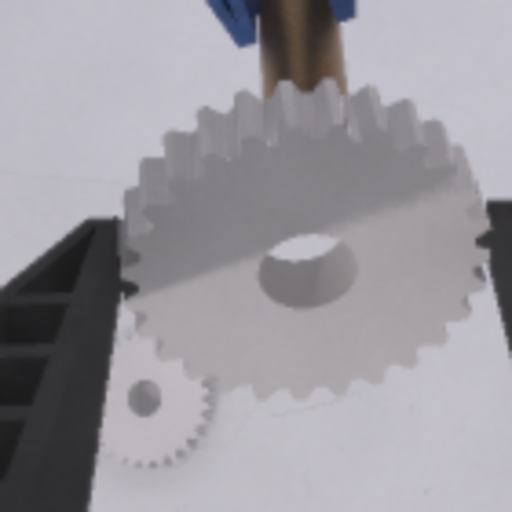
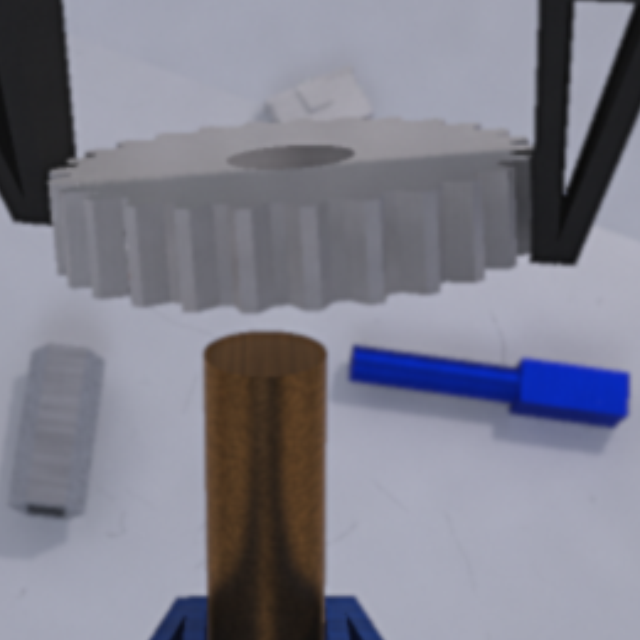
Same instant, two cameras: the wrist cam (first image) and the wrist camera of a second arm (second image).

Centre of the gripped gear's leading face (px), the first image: (299, 224)
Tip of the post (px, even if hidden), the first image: (308, 145)
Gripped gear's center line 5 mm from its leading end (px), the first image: (304, 254)
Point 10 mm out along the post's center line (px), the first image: (312, 198)
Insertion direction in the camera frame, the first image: [-0.02, -0.56, 0.83]
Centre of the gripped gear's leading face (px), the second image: (296, 246)
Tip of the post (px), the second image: (265, 352)
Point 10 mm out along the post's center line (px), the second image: (264, 239)
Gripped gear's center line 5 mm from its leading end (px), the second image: (292, 190)
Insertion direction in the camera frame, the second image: [0.00, 0.96, 0.29]
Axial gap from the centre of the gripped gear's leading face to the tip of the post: 0.8 cm
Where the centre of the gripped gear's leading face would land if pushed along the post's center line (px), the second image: (296, 332)
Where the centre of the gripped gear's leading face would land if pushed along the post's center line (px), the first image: (297, 183)

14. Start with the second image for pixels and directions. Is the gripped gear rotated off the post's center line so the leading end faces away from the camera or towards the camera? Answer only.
Towards

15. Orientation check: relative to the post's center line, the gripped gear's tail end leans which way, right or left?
Left

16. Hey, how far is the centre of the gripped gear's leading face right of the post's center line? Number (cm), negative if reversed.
0.3

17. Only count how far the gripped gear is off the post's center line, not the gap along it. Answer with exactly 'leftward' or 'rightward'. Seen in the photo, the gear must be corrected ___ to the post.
leftward

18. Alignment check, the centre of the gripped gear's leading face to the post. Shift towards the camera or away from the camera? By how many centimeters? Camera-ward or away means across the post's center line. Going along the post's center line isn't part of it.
Towards, 0.5 cm

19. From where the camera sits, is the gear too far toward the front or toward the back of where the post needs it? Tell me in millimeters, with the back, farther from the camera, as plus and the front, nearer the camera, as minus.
+5 mm

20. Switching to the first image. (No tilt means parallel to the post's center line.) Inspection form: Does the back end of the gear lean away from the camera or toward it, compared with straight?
The back end leans 4° away from the camera.

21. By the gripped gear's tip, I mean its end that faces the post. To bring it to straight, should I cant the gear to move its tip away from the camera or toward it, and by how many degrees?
Tip away from the camera, 4°
